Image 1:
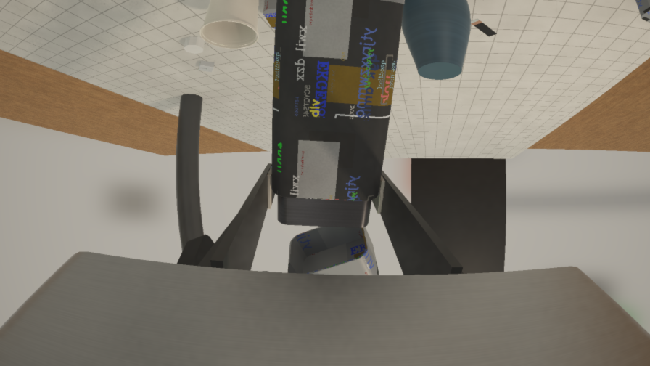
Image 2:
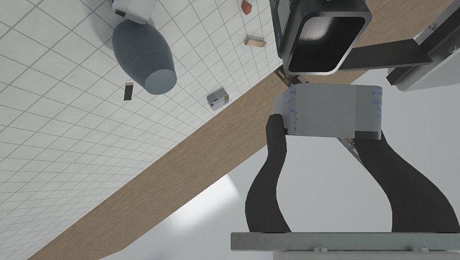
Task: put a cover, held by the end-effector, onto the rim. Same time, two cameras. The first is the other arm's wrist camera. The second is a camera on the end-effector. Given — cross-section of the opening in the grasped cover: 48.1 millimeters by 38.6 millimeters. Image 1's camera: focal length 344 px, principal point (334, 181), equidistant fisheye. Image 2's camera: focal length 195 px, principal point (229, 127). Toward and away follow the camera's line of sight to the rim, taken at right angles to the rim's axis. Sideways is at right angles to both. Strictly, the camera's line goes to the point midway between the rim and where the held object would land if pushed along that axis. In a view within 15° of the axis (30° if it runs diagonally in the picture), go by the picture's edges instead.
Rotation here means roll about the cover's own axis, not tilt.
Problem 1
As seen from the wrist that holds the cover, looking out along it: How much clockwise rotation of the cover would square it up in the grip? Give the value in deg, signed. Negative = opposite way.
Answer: 1
